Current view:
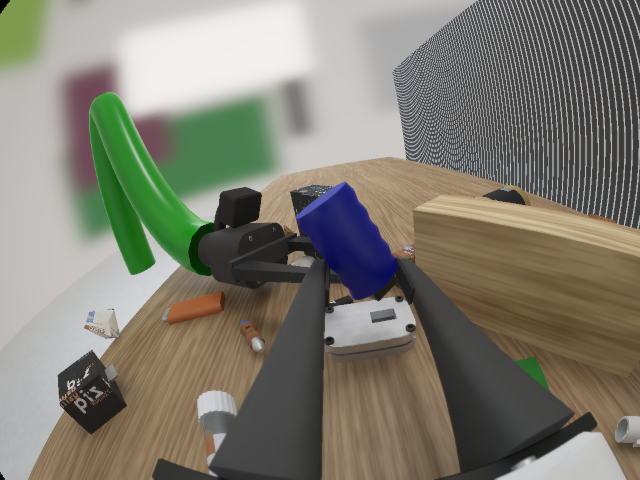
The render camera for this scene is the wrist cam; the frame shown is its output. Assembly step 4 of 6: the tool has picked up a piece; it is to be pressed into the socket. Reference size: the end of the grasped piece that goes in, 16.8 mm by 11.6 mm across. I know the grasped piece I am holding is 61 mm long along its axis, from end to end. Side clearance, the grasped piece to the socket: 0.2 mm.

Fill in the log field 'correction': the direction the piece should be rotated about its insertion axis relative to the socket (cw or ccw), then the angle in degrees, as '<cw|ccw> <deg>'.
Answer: cw 30.6
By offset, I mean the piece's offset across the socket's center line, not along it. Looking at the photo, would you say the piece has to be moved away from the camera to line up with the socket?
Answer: Yes
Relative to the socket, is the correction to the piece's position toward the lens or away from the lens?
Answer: Away from the lens
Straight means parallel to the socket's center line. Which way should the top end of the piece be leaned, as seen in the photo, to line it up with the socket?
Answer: Right
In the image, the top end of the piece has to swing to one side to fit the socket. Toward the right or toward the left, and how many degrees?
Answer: Toward the right, 23.6°
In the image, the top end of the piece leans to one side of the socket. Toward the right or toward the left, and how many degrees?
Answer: Toward the left, 23.6°
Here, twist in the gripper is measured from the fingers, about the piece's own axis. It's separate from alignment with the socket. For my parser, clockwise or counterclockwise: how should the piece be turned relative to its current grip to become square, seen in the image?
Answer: clockwise
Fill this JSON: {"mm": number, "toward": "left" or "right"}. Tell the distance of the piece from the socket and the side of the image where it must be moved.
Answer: {"mm": 1.0, "toward": "left"}
